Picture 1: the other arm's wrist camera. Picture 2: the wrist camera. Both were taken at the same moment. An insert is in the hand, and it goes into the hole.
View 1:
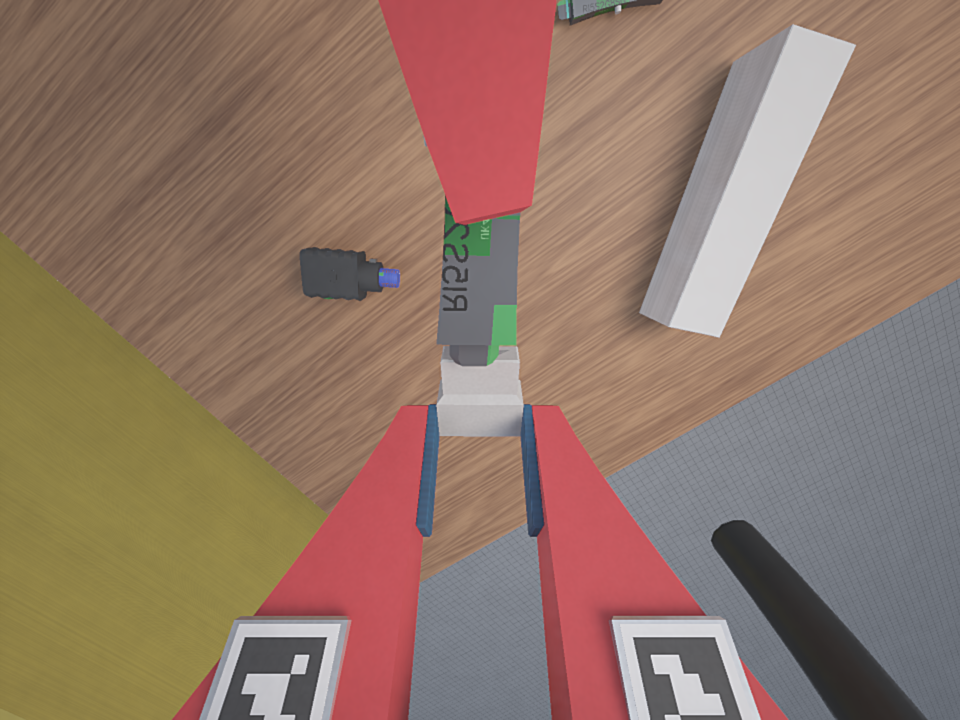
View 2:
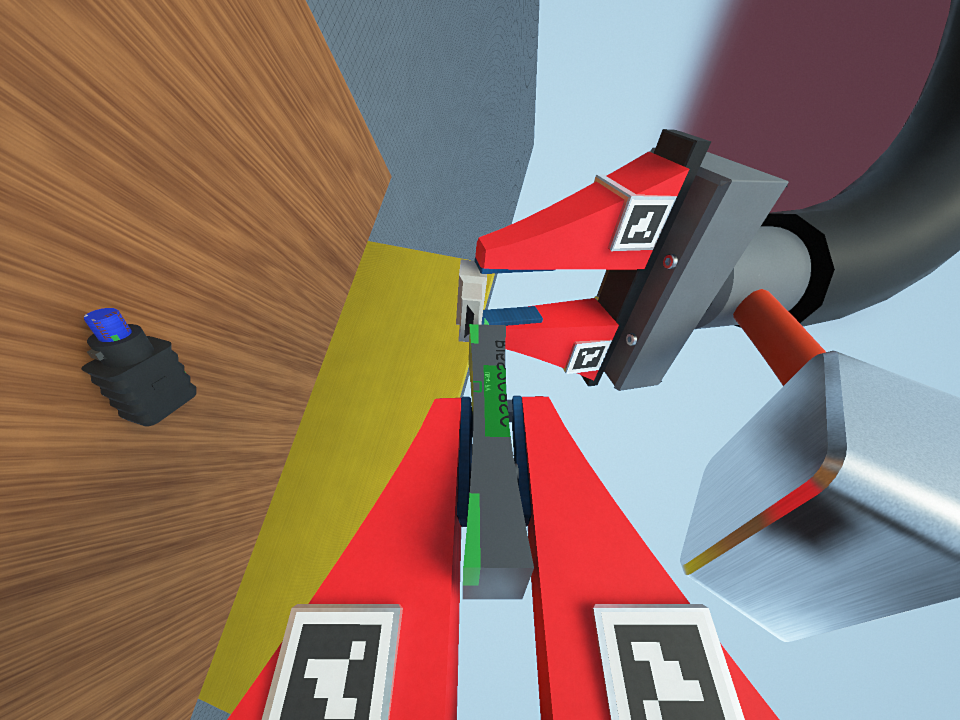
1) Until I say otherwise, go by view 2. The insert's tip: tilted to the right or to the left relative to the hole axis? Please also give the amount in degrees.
Left, 1 deg
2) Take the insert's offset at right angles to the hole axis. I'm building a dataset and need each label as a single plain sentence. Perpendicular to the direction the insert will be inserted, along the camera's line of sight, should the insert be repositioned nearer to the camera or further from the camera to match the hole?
It should be repositioned nearer to the camera.
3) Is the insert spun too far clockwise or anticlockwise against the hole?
anticlockwise
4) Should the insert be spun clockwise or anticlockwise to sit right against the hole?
clockwise
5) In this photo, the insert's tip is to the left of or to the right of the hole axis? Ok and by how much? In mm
Right, 5 mm
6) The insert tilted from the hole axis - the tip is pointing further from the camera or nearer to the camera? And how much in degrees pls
Further, 3 deg
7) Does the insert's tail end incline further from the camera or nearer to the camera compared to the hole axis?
Nearer
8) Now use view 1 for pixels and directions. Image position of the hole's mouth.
(480, 352)
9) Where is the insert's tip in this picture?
(473, 364)
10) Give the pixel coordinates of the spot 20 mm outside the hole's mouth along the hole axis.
(480, 265)
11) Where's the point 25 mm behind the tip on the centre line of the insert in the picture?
(479, 245)
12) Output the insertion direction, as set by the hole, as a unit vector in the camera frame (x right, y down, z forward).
[0.00, 0.81, 0.59]
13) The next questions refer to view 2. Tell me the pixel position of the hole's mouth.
(469, 322)
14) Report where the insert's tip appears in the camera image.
(485, 328)
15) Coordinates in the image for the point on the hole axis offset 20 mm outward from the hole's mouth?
(466, 365)
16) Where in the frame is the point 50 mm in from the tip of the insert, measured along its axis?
(490, 465)
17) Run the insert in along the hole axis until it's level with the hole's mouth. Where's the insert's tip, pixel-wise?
(485, 327)
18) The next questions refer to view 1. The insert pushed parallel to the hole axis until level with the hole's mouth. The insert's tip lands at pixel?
(473, 367)
